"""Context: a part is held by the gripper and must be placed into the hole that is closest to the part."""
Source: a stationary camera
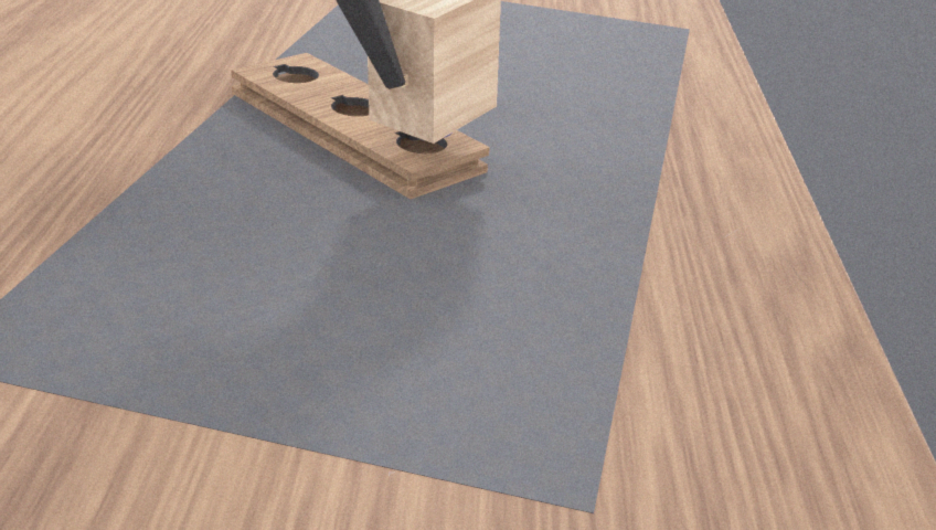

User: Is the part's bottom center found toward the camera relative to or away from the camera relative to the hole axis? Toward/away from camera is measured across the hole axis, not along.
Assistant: Toward
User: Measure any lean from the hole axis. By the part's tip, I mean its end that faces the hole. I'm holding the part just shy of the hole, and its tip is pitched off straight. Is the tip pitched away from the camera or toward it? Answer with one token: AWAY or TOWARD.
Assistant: AWAY
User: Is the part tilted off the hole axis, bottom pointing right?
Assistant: Yes
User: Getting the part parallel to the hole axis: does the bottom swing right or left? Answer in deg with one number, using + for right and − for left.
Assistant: -3
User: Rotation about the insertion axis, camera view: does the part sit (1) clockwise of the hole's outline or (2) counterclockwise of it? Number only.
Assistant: 2
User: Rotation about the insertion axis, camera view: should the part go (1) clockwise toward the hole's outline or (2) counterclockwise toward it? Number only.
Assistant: 1
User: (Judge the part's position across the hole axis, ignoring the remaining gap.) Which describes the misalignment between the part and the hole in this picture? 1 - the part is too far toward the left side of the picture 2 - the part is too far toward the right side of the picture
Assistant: 2
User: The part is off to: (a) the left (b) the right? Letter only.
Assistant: b
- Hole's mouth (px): (421, 142)
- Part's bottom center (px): (433, 130)
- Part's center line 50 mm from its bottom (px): (434, 42)
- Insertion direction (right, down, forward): [-0.08, 0.85, 0.51]
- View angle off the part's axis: 63°
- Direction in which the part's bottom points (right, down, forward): [-0.02, 0.83, 0.55]
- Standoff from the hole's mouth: 9 mm
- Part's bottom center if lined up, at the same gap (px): (422, 126)
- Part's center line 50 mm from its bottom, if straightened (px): (439, 40)
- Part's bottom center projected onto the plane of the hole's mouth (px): (432, 146)
